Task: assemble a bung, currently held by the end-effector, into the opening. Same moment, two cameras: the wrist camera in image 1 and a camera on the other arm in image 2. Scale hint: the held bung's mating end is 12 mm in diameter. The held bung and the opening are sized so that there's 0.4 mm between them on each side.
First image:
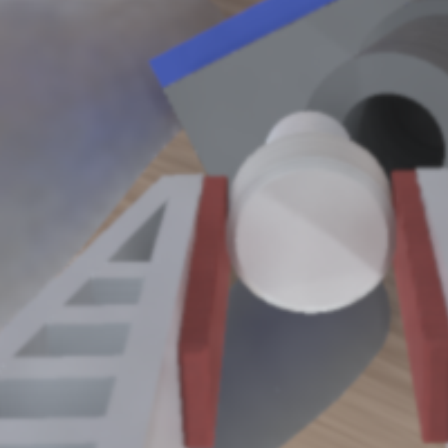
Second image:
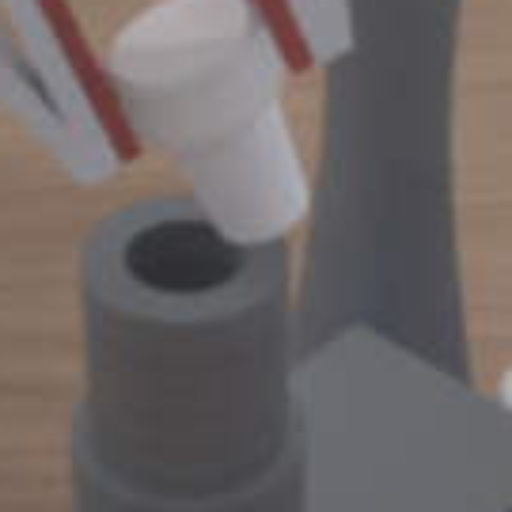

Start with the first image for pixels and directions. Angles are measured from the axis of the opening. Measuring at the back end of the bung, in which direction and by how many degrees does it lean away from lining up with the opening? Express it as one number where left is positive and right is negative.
-21°

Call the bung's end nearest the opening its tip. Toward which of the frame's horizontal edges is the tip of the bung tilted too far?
Toward the top edge

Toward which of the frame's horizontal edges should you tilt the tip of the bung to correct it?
Toward the bottom edge
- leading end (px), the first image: (308, 152)
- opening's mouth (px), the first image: (391, 147)
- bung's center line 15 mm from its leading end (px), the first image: (310, 205)
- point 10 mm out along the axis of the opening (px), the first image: (364, 172)
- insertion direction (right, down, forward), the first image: [0.36, -0.29, 0.89]
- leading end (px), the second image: (263, 211)
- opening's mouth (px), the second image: (184, 255)
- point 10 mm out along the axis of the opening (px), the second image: (183, 176)
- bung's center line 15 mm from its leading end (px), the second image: (210, 101)
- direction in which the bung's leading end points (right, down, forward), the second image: [0.36, 0.78, 0.51]
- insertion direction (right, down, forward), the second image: [0.00, 0.86, 0.51]
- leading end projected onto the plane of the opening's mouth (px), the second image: (263, 236)
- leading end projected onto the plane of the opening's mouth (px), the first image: (318, 144)

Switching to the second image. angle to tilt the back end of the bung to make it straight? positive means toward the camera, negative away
-2°

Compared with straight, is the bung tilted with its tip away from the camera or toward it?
It's tilted with its tip away from the camera.

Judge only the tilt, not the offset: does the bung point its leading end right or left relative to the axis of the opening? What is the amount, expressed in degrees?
21° right
